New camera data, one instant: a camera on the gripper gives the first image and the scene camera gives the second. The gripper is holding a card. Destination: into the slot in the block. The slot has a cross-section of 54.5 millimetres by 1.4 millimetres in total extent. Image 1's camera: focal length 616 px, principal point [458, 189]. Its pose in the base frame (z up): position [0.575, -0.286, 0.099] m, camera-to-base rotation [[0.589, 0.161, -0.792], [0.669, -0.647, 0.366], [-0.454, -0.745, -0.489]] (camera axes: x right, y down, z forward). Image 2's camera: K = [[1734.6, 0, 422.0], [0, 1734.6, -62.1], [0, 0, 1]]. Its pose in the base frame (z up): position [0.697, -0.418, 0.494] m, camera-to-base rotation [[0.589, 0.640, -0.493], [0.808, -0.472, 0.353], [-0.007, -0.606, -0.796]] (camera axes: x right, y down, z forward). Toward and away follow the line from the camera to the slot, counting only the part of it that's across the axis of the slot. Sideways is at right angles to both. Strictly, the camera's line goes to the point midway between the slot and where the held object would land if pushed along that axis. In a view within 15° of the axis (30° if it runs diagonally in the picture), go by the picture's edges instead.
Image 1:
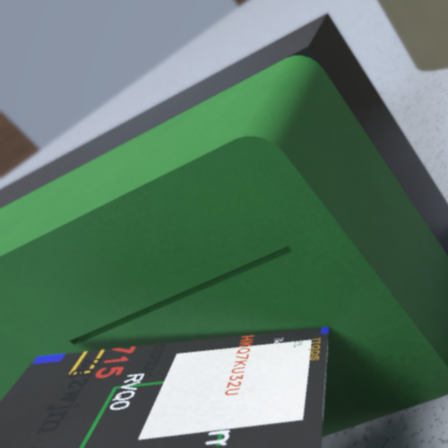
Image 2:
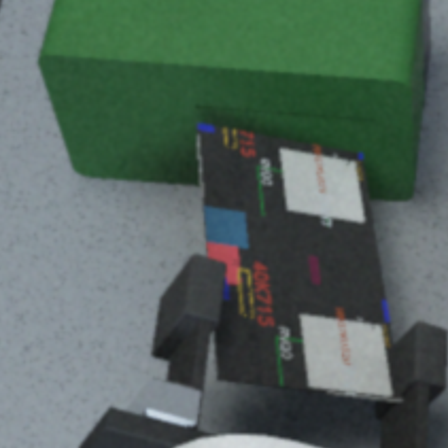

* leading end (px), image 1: [187, 342]
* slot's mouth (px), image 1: [174, 298]
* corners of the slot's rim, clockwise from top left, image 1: [72, 339], [283, 248], [288, 253], [77, 343]
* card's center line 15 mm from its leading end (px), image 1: [166, 392]
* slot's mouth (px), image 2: [285, 113]
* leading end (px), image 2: [281, 139]
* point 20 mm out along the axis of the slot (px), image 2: [275, 171]
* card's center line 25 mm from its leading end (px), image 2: [289, 206]
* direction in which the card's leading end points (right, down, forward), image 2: [-0.15, -0.70, 0.70]
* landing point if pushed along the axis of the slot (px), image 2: [283, 126]
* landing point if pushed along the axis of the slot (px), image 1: [196, 325]
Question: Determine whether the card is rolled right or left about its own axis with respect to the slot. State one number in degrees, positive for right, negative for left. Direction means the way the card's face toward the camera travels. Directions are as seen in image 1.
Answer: 27
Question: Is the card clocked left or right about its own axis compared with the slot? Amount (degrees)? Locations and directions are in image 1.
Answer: 27 degrees right
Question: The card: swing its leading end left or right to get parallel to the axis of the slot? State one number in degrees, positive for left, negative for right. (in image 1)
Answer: -1
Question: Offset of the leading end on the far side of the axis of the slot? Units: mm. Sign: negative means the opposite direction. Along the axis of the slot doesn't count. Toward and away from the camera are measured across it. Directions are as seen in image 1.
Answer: 5.1
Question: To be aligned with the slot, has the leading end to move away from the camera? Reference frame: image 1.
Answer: no
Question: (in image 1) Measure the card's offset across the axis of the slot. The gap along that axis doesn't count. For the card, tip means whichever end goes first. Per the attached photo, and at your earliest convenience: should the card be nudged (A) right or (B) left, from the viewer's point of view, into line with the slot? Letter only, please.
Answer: B
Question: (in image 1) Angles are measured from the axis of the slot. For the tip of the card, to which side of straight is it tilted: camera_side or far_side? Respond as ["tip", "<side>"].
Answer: ["tip", "far_side"]
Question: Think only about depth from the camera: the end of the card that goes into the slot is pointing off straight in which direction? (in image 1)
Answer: Away from the camera
